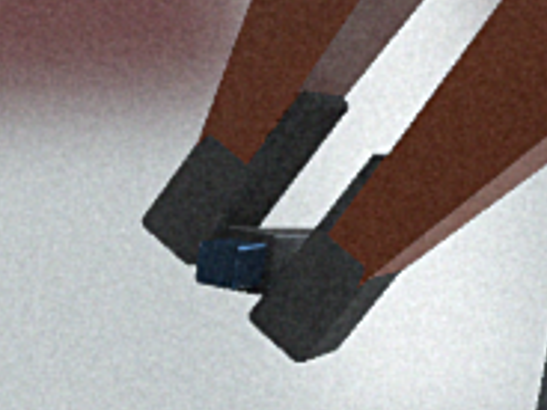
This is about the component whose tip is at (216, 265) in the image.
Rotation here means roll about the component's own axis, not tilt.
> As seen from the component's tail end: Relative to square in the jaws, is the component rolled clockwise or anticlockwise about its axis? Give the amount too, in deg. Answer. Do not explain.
30.5° clockwise
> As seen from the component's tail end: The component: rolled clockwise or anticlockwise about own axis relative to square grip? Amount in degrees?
30.5° clockwise
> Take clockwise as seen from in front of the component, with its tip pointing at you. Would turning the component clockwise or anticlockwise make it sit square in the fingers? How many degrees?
30.5° clockwise
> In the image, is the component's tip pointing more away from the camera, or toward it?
Toward
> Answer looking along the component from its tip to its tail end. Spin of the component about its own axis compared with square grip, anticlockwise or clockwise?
Anticlockwise
